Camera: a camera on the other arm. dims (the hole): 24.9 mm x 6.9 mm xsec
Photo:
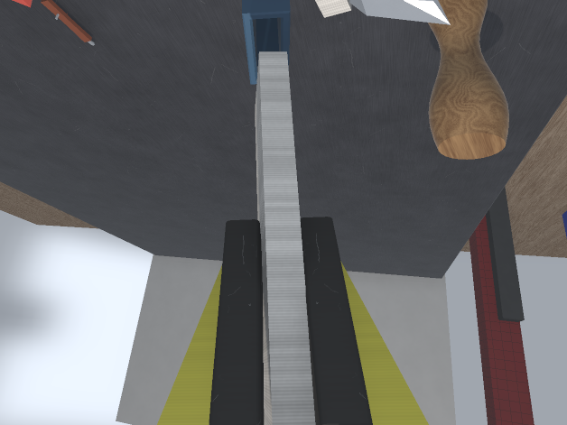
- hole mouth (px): (268, 52)
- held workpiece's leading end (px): (269, 83)
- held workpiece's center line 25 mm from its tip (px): (273, 171)
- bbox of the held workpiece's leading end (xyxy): [254, 51, 287, 109]
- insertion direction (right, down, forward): [-0.02, -0.89, 0.45]
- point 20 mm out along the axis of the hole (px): (271, 117)
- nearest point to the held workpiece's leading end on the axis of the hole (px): (269, 83)
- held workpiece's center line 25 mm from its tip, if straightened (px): (273, 173)
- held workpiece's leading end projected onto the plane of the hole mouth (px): (267, 52)
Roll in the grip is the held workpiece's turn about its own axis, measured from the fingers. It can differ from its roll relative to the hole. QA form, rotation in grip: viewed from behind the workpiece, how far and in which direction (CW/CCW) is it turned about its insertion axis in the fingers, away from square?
6° CW
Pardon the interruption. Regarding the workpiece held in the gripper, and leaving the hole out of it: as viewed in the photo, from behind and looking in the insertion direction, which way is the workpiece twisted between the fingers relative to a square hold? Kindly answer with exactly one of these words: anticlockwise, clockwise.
clockwise
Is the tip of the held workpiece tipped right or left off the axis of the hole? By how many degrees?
0°
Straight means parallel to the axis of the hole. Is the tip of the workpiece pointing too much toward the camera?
No
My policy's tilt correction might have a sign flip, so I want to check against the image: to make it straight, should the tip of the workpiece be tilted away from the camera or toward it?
The tip should be tilted toward the camera.
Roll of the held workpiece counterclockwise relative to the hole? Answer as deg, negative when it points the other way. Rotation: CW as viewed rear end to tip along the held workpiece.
-6
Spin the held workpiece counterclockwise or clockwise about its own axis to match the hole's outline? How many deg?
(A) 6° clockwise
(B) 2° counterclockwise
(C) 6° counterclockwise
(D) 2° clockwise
C
